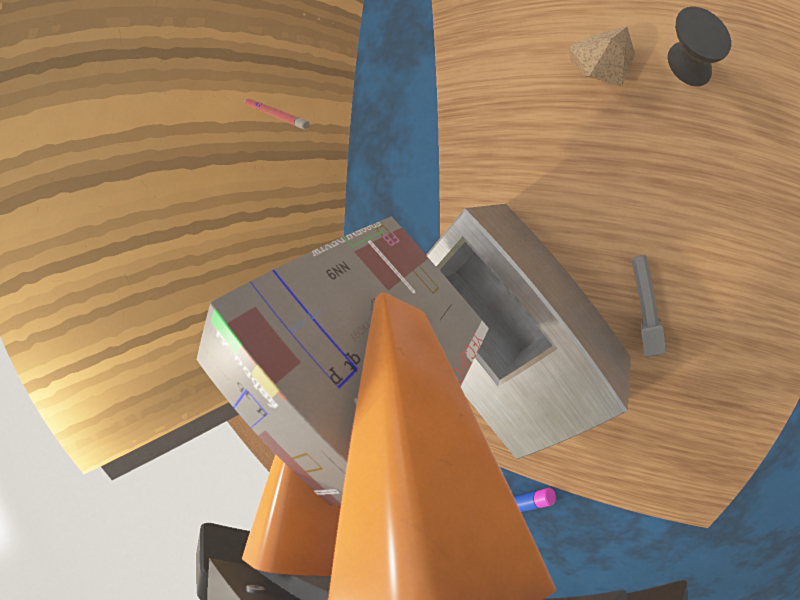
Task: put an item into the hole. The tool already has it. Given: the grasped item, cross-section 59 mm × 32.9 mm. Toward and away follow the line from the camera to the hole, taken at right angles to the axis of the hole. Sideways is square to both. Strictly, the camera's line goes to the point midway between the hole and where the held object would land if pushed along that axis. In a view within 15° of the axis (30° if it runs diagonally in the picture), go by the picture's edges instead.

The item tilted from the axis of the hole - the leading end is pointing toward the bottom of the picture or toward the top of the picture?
Up

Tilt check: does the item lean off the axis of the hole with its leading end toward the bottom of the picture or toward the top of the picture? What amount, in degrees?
Up, 11.0°

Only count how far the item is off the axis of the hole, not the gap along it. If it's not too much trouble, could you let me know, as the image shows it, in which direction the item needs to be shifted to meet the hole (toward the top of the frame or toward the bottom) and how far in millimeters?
Toward the bottom of the frame, 24.1 mm

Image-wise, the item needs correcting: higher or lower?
Lower

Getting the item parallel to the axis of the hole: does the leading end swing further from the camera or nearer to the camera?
Nearer

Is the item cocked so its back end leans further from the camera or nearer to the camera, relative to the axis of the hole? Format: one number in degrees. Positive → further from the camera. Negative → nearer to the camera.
-4.9

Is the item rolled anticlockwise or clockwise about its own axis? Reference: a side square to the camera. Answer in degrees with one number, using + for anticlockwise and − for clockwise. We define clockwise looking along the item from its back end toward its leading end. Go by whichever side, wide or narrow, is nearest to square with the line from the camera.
-3.3

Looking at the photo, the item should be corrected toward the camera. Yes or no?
Yes

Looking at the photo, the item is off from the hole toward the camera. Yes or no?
No

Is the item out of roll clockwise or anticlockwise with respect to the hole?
Clockwise

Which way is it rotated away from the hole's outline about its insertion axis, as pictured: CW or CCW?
CW
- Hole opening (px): [482, 315]
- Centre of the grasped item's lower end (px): [415, 293]
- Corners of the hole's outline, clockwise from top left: [463, 242], [551, 347], [498, 382], [421, 288]
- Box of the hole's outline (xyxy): [421, 242, 551, 382]
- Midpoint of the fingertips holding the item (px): [362, 335]

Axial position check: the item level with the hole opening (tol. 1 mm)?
No
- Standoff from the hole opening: 22.9 mm
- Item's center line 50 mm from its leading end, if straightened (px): [321, 339]
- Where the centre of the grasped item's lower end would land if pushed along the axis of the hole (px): [442, 280]
